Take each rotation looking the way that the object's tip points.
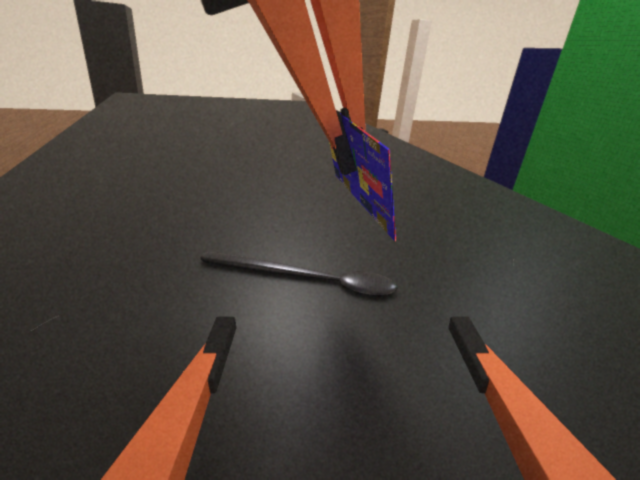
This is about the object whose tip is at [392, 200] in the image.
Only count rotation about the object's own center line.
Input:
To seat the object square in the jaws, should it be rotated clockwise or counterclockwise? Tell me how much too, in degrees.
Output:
3° clockwise
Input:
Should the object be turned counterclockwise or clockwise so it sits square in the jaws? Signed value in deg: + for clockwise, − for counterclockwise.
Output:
3
